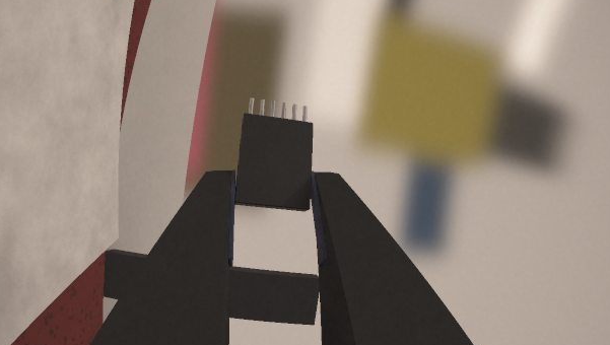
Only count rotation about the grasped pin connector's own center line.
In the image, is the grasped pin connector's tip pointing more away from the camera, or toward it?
Away
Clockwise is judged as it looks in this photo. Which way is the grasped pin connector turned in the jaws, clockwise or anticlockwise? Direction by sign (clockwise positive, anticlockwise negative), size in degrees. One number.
6
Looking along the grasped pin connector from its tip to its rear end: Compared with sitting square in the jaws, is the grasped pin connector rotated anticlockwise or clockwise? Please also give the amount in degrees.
Anticlockwise, 6°
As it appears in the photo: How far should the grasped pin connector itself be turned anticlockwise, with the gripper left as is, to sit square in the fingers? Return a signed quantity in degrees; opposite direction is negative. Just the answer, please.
6
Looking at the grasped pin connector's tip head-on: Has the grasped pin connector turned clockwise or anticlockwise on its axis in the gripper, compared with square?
Anticlockwise
